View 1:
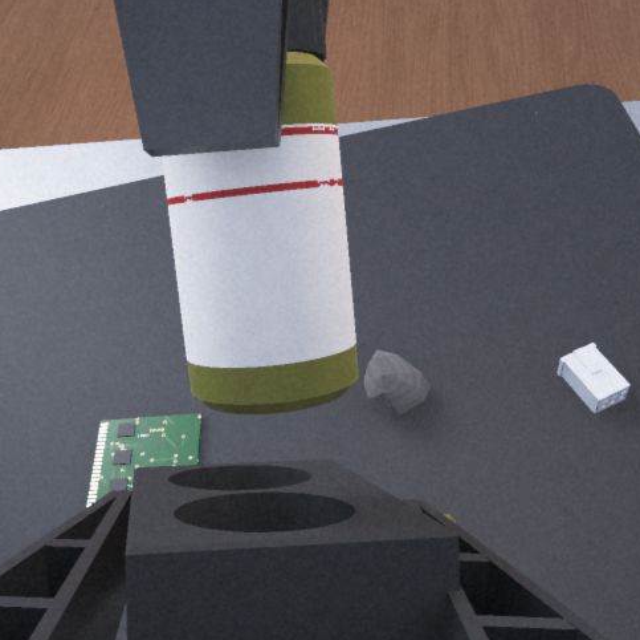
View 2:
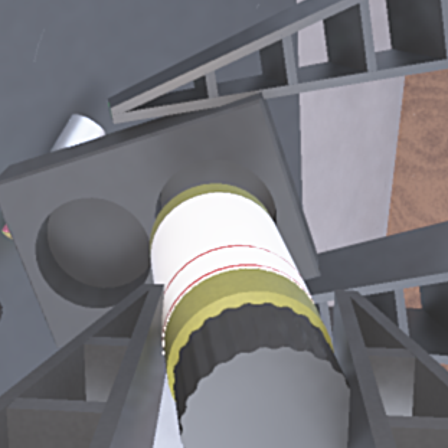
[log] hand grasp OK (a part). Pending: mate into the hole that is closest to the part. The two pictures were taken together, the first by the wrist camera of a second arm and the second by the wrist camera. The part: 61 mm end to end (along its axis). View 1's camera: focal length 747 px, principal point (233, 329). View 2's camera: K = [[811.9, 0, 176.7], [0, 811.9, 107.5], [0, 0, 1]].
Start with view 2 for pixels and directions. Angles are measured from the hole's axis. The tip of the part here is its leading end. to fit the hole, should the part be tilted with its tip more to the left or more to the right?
right
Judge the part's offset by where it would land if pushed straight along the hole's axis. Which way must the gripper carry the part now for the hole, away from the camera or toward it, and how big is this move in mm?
Away from the camera, 2 mm.
